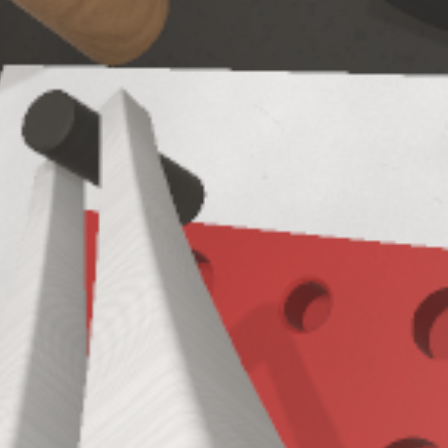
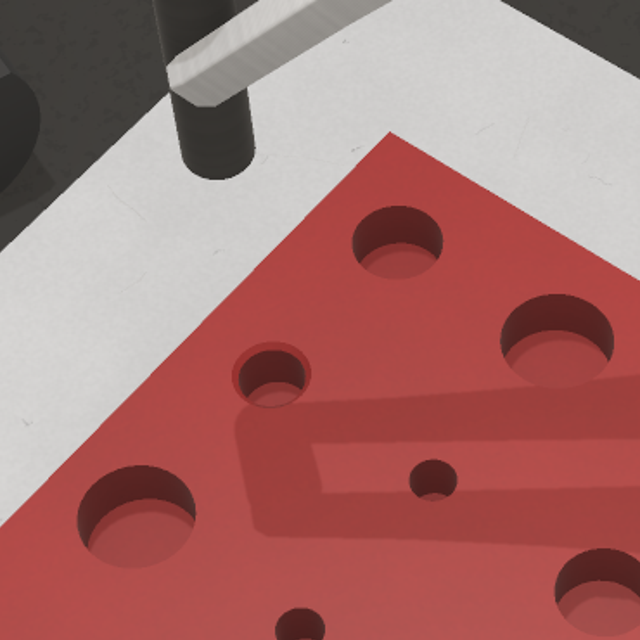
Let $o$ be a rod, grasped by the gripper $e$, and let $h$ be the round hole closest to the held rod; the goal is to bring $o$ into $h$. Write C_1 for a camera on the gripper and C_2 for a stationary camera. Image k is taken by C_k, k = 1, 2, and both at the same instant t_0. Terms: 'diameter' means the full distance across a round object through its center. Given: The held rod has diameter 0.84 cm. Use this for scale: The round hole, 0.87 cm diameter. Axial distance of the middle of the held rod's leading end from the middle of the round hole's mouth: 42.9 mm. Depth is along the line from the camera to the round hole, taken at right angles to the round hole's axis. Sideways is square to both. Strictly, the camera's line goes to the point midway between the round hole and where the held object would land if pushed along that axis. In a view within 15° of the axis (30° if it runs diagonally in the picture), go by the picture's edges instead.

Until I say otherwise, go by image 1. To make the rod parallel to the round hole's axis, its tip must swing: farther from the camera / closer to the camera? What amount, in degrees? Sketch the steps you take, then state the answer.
If it were straight, the rod would be seen about 38° from end-on
It's seen about 39° from end-on
Its tail end leans 39 - 38 = 1° farther from the camera, so its tip points closer to the camera
Final answer: 1° farther

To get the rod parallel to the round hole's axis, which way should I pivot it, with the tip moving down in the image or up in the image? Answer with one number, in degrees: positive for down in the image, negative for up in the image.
2

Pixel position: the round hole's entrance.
(305, 304)

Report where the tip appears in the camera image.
(181, 200)

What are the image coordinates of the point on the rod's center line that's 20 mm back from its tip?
(100, 152)

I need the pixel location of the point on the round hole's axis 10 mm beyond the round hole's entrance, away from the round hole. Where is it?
(279, 287)

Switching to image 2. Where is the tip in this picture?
(218, 152)

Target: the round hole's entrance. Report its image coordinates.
(271, 374)

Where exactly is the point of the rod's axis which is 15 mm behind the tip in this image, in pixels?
(205, 68)

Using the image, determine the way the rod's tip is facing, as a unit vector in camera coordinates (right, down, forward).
[0.01, 0.47, 0.88]

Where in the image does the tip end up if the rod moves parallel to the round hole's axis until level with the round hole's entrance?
(252, 363)

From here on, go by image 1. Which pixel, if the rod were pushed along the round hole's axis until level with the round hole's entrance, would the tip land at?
(308, 287)
